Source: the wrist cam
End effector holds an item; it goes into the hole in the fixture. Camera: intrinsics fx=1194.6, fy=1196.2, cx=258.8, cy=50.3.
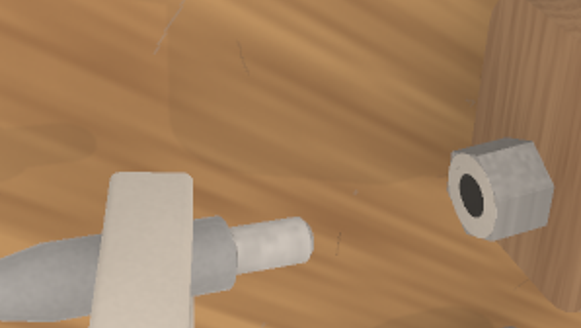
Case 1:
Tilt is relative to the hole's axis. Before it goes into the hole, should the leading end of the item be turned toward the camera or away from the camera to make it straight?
toward
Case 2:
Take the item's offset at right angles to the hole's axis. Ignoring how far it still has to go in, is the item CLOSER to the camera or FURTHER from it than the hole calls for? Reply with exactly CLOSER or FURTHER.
CLOSER
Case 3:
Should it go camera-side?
No.
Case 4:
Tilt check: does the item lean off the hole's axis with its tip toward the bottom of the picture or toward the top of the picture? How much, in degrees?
5° down
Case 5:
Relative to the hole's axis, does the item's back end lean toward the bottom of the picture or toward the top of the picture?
up
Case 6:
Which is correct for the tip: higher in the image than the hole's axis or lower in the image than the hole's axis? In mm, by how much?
0 mm
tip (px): (306, 238)
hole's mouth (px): (471, 195)
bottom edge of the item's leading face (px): (309, 254)
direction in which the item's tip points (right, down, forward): [0.91, -0.09, 0.41]
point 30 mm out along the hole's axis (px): (255, 255)
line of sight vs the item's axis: 65°
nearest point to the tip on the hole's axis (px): (302, 242)
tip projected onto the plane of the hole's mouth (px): (478, 191)
